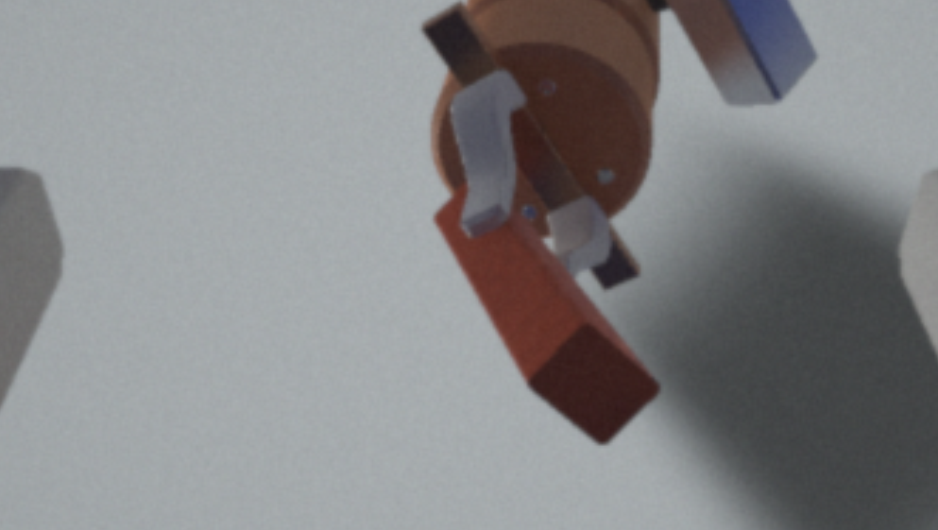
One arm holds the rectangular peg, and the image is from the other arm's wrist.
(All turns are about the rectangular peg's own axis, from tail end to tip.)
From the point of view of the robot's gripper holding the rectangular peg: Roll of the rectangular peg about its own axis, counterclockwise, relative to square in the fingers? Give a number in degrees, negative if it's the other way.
-10.9
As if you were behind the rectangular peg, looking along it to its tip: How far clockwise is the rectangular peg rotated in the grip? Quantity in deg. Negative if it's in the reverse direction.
10.9
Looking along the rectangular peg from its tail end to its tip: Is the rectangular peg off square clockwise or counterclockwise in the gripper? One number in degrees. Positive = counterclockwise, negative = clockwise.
-10.9
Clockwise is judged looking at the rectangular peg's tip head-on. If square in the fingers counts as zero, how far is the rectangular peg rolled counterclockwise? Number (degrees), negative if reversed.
10.9
